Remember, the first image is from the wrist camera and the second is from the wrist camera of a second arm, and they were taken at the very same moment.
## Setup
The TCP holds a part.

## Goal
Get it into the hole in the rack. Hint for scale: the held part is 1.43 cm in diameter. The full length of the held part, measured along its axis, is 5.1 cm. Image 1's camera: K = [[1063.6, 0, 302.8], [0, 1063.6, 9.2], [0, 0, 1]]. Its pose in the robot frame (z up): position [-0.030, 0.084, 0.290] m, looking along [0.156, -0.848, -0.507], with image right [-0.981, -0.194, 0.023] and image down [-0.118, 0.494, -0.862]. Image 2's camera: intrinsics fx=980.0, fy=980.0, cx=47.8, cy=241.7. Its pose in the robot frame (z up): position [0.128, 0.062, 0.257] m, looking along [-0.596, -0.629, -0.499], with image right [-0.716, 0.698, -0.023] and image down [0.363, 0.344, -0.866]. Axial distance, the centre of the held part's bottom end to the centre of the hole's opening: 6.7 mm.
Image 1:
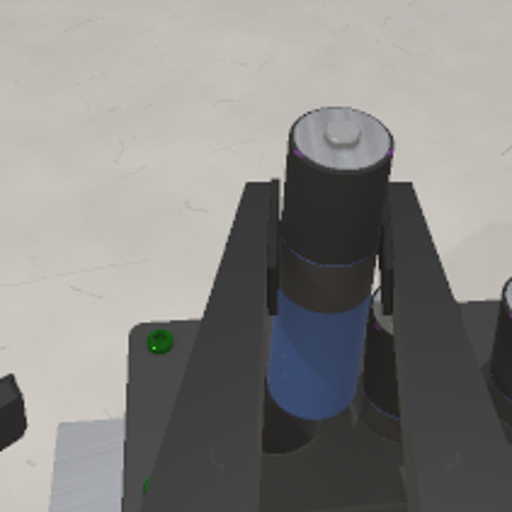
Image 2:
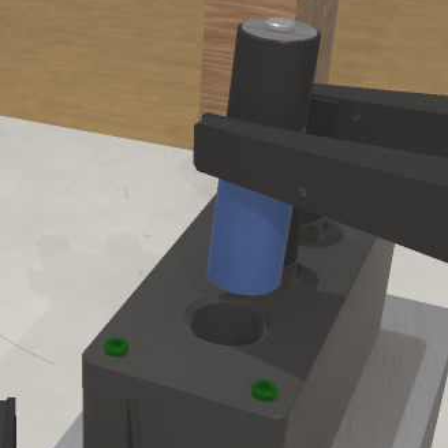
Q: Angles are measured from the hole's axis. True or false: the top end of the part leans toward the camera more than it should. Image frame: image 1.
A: True
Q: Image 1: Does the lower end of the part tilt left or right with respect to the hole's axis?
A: Left
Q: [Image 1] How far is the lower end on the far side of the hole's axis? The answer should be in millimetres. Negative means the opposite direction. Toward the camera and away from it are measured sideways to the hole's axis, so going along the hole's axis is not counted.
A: 0
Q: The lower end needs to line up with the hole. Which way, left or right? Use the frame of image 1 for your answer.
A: Left
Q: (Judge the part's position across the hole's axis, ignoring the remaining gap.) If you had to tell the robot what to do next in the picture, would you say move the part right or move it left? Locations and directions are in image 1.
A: I'd say move it left.
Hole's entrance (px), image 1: (276, 409)
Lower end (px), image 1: (311, 382)
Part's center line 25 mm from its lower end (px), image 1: (325, 270)
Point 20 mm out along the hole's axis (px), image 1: (277, 321)
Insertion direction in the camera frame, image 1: [-0.02, 0.86, 0.51]
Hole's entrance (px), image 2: (227, 319)
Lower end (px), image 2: (243, 278)
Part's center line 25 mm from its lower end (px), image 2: (260, 161)
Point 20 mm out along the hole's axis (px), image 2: (234, 230)
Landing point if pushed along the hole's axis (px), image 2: (240, 306)
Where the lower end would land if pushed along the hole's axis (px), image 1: (310, 410)
